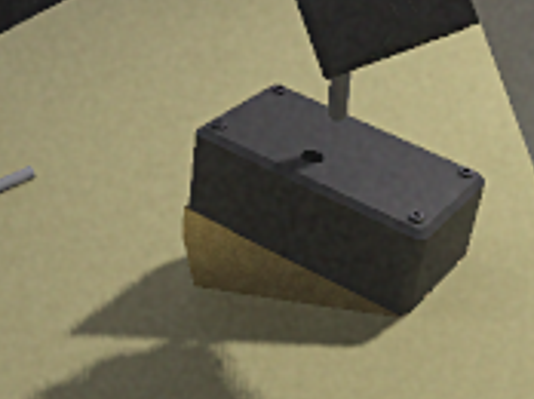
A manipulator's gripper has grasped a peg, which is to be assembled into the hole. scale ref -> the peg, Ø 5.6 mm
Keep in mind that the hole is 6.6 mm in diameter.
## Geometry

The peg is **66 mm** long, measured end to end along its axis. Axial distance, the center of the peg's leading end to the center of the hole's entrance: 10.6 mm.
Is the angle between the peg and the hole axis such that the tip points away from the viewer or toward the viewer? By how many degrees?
Can't tell exactly from this view: probably between 7° toward and 21° away. A closer look or another angle would help.

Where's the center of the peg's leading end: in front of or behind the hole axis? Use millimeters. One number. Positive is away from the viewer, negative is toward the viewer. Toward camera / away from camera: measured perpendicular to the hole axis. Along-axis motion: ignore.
3.7

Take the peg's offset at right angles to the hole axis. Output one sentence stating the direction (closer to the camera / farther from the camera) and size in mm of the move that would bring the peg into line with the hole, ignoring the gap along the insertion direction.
Move it 3.7 mm closer to the camera.

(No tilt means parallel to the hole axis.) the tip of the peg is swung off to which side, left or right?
right

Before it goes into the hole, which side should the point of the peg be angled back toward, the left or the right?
It should be angled back toward the left.

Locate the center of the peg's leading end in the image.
(337, 119)

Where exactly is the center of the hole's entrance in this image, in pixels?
(312, 156)

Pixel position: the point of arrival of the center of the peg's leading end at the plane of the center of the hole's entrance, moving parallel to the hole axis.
(331, 152)
